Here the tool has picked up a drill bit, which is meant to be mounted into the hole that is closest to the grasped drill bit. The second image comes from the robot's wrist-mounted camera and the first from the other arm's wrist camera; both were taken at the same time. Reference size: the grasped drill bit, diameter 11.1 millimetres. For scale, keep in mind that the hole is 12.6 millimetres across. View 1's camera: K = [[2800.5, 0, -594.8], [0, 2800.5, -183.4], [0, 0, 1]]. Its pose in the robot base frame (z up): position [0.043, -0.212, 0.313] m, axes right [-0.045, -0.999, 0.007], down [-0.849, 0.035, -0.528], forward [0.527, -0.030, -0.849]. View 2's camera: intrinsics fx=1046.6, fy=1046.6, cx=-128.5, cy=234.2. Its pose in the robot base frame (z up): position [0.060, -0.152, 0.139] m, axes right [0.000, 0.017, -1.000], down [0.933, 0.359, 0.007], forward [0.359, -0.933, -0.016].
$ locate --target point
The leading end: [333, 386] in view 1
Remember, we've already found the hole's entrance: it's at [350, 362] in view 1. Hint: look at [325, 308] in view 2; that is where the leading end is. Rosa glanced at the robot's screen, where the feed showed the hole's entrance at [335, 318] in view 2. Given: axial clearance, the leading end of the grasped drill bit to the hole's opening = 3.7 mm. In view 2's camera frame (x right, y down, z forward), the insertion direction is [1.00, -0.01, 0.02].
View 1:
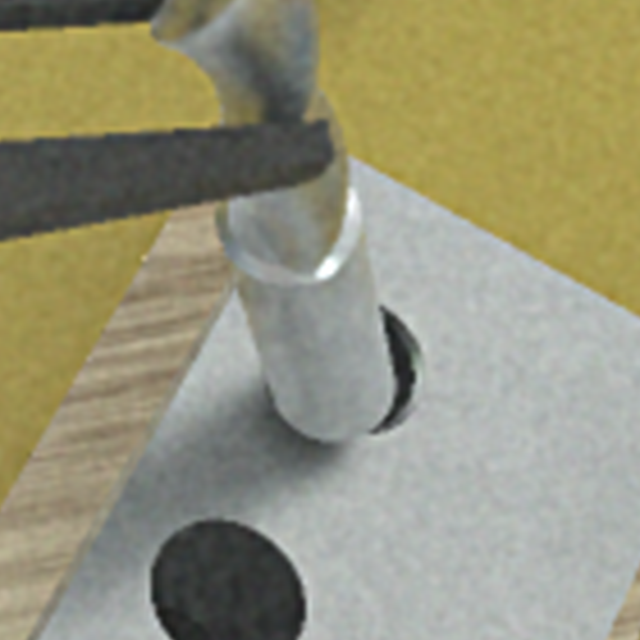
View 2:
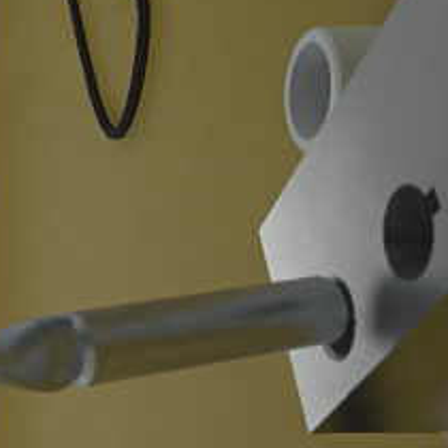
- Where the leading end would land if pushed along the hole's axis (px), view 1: [321, 400]
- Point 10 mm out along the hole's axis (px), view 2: [275, 319]
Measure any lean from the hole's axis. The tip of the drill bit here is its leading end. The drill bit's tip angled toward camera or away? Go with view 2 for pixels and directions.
away
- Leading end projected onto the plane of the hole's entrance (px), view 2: [348, 308]
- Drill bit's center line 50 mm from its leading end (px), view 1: [284, 208]
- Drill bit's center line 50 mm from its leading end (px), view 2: [60, 352]
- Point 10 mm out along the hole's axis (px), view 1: [382, 323]
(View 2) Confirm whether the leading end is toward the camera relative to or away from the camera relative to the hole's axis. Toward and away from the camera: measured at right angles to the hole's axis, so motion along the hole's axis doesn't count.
Toward
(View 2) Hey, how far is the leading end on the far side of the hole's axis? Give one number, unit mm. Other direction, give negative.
-5
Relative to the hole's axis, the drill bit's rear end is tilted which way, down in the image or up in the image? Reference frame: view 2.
Down
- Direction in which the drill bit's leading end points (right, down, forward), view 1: [0.35, 0.45, 0.82]
